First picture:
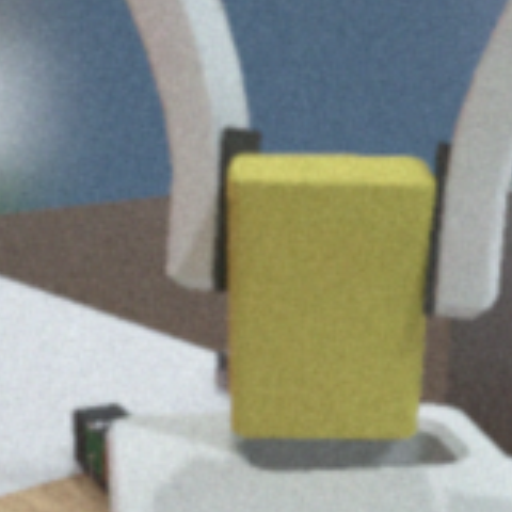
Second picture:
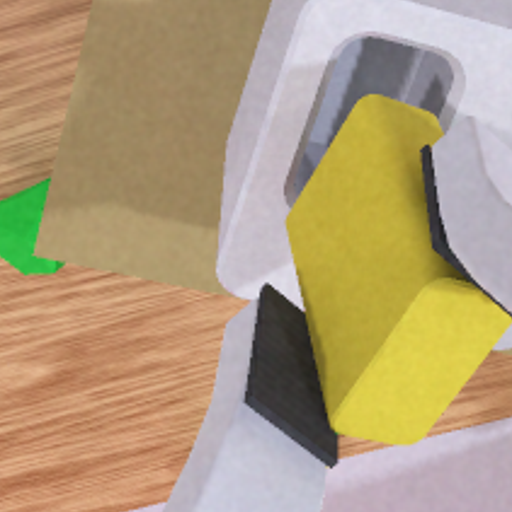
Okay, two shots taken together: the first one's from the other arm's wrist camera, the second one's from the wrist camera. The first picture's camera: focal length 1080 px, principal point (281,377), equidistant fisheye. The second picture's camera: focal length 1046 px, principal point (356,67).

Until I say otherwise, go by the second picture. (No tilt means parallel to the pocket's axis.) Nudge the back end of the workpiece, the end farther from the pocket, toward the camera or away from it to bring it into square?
Toward the camera
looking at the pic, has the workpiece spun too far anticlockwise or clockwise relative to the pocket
clockwise
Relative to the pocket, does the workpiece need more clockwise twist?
No.
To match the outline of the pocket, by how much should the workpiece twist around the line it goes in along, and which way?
Anticlockwise, 10°.
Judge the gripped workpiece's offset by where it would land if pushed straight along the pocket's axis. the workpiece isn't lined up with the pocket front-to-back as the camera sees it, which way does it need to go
forward, toward the camera
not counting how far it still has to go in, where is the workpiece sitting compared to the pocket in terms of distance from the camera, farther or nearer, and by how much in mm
farther, 3 mm
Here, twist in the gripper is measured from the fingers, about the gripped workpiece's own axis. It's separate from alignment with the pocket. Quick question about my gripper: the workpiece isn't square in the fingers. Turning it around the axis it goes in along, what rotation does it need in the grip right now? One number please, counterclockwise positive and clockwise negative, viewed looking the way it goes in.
-17°
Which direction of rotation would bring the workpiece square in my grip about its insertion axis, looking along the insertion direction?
Clockwise
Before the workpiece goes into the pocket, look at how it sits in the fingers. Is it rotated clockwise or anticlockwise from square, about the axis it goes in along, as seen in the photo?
It's rotated anticlockwise from square.
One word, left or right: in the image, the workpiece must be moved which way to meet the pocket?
right
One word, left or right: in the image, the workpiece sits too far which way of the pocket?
left
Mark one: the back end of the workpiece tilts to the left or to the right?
right
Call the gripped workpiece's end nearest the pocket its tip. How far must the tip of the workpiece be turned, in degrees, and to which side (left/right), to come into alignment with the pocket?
7 degrees, right
